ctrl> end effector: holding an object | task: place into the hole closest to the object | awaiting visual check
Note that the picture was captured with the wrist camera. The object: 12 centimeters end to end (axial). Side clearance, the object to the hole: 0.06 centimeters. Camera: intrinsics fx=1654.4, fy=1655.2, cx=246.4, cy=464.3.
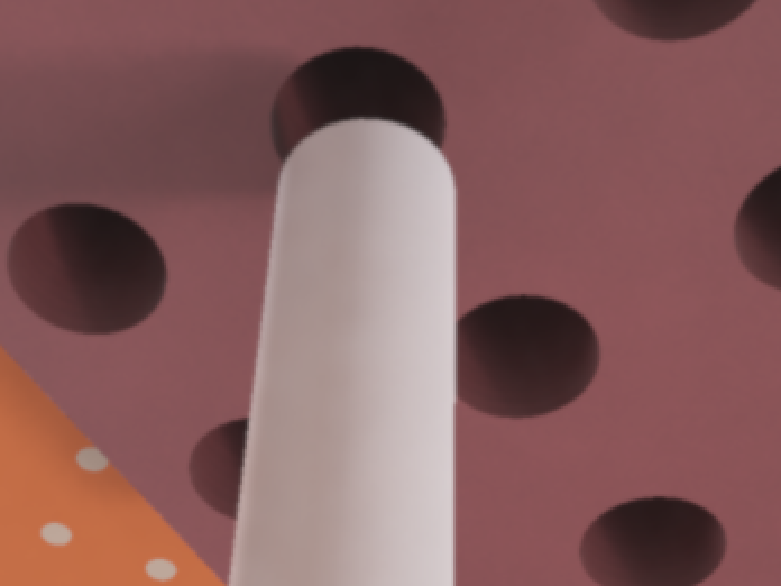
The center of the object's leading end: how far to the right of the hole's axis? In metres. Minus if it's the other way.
0.0012

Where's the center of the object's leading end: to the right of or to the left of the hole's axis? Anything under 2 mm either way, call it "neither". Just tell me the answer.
neither

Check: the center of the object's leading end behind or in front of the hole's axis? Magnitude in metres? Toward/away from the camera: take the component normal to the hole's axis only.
In front, 0.0001 m

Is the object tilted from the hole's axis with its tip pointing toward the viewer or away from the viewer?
Toward

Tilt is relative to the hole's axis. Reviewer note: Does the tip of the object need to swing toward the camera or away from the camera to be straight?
The tip needs to swing 3° away from the camera.

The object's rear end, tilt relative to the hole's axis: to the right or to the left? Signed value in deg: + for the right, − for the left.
-1
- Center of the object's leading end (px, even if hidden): (366, 187)
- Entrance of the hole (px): (357, 126)
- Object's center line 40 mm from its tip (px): (348, 470)
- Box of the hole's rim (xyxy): [270, 46, 445, 200]
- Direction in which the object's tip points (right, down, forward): [0.09, -0.72, 0.69]
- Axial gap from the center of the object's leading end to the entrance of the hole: 0.0119 m
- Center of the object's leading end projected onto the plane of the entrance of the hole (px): (368, 126)
